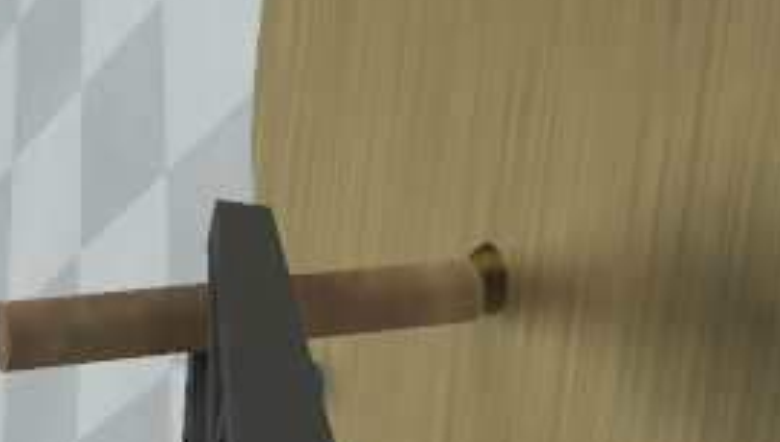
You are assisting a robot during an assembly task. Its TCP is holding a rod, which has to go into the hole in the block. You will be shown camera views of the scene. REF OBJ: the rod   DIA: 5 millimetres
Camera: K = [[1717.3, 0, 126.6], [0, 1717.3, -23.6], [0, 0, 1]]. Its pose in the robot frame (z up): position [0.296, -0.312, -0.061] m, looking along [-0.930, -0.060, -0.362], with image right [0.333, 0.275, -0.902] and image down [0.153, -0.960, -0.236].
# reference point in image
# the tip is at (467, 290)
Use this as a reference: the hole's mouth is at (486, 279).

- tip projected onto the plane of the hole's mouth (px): (483, 289)
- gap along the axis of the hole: 1.5 mm
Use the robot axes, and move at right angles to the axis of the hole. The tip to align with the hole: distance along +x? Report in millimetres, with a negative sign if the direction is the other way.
0.4
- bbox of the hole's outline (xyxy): [468, 244, 506, 314]
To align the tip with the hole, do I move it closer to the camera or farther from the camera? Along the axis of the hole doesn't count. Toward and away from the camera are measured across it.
closer
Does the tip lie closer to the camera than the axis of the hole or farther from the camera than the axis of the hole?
farther
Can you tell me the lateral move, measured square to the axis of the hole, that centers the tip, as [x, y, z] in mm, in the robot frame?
[0.4, 1.0, 0.2]
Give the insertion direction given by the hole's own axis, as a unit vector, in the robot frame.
[0.00, 0.20, -0.98]
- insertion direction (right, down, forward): [0.94, 0.04, 0.34]
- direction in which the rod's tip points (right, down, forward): [0.93, -0.02, 0.36]
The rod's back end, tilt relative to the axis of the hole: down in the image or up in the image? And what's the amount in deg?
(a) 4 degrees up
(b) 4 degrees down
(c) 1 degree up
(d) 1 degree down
b
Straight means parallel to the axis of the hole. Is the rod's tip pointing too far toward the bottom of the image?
No
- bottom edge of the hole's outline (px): (489, 314)
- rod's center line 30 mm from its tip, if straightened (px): (116, 300)
